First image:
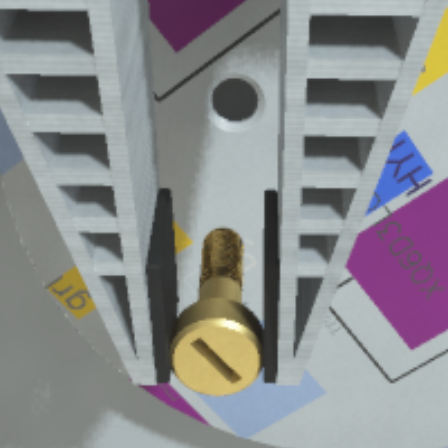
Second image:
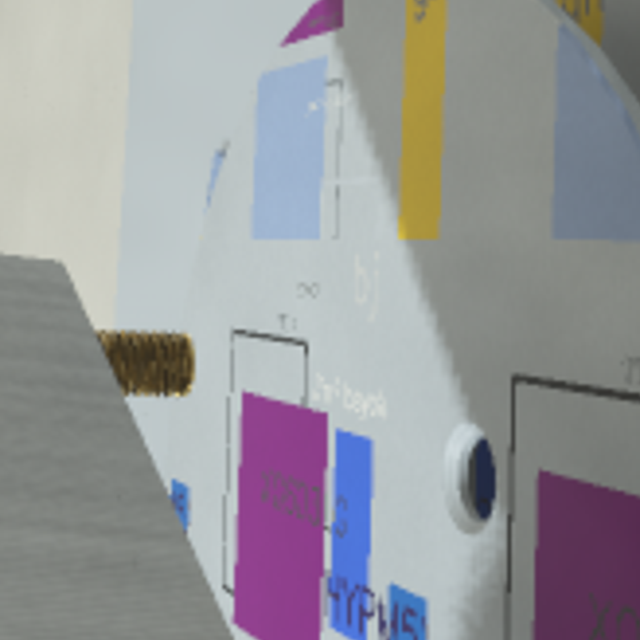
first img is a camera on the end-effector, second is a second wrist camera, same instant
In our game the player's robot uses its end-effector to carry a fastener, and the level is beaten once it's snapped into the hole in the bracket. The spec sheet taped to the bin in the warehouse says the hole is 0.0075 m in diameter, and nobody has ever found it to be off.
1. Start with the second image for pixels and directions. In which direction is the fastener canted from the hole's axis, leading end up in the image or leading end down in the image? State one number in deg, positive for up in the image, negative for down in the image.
0
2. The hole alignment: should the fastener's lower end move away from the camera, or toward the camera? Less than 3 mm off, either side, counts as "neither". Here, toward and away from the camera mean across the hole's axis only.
Toward
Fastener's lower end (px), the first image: (223,244)
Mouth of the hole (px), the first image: (234,103)
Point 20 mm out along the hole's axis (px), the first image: (232,153)
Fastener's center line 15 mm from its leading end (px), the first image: (220,299)
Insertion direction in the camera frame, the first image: [-0.03, -0.56, 0.82]
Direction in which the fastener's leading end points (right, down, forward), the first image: [-0.03, -0.56, 0.82]
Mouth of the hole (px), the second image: (468,478)
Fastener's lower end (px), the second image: (186,365)
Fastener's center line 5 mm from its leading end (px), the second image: (133,363)
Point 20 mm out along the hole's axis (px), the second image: (255,476)
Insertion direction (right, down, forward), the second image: [0.97, 0.06, 0.25]
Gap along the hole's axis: 24 mm
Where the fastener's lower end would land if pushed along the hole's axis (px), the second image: (424,372)
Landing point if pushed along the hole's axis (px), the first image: (227,175)
